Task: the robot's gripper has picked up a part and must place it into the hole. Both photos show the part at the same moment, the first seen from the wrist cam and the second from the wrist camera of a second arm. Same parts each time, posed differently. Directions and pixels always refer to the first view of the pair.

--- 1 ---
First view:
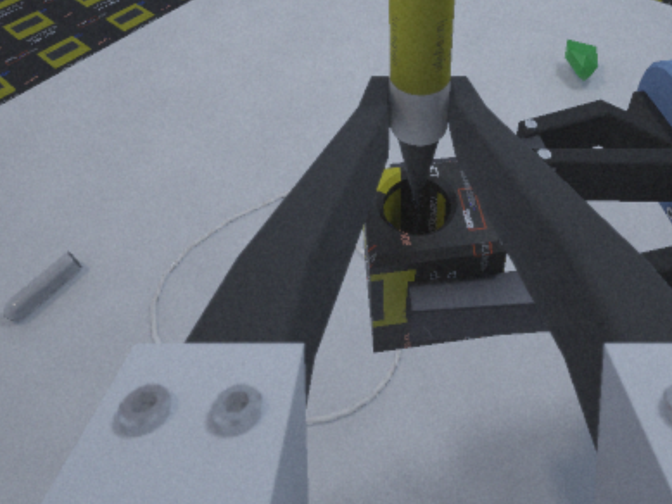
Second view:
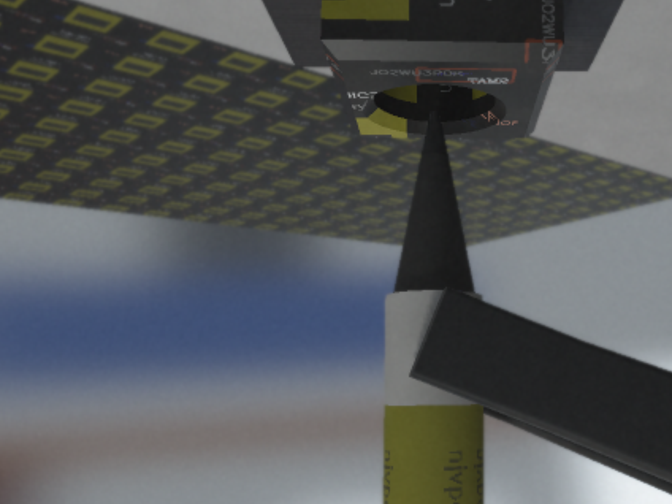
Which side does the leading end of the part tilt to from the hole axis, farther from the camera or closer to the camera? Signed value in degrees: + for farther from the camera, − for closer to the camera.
0.0
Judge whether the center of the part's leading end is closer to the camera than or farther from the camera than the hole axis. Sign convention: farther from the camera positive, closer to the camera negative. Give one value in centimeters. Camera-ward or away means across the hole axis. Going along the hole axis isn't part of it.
0.00
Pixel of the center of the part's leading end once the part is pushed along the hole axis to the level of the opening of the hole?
(416, 200)

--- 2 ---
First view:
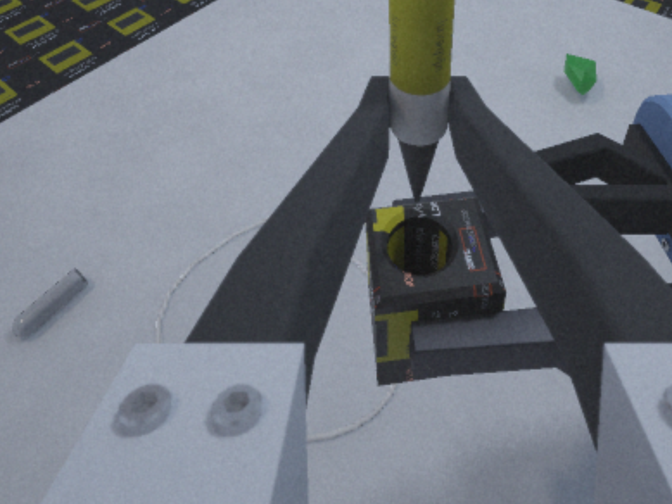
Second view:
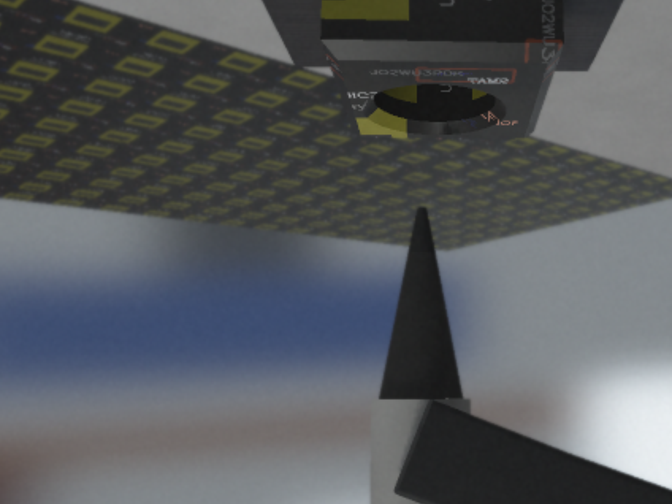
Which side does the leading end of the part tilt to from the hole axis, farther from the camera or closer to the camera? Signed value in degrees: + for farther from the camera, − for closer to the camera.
0.0
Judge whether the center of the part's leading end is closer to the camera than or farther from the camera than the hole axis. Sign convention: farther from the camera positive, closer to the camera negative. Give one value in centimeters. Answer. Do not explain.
0.19
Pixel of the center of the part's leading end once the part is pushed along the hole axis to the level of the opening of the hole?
(416, 235)

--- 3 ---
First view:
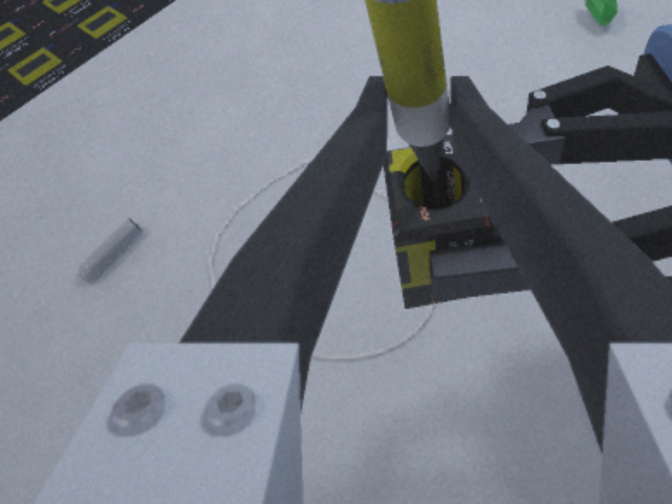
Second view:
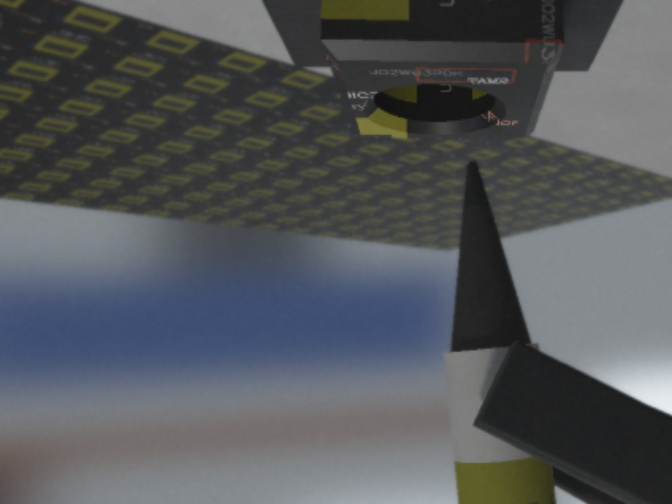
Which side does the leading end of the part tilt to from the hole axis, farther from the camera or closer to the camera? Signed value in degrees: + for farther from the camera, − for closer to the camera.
6.0
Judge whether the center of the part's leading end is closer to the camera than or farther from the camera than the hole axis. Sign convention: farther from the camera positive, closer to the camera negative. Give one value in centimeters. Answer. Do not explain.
-0.64
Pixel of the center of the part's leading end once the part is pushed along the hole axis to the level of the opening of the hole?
(434, 194)

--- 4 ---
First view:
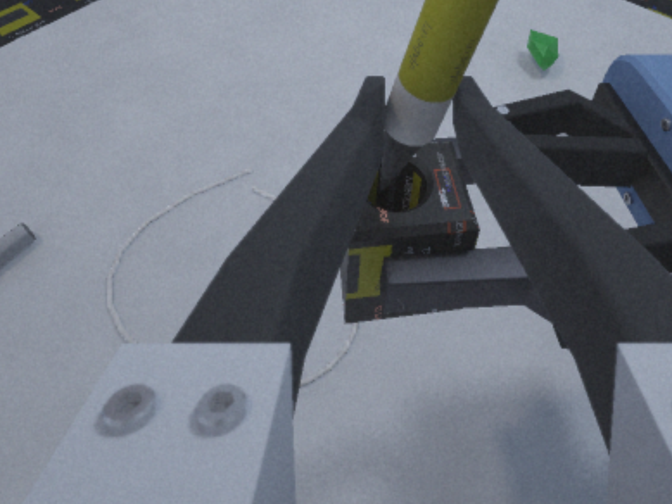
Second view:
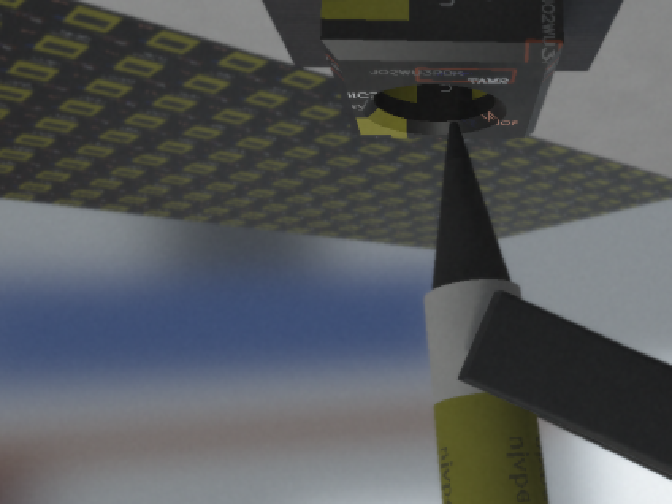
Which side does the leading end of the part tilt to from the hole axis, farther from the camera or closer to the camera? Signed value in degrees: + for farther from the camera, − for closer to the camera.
3.0
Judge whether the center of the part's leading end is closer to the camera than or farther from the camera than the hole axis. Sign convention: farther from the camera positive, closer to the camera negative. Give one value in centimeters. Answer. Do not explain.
-0.42
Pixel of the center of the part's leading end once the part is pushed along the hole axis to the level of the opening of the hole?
(382, 189)
